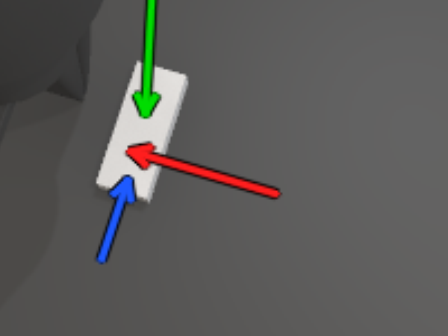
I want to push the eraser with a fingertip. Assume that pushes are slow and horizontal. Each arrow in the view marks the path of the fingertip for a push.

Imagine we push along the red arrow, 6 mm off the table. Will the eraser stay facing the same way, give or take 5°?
No
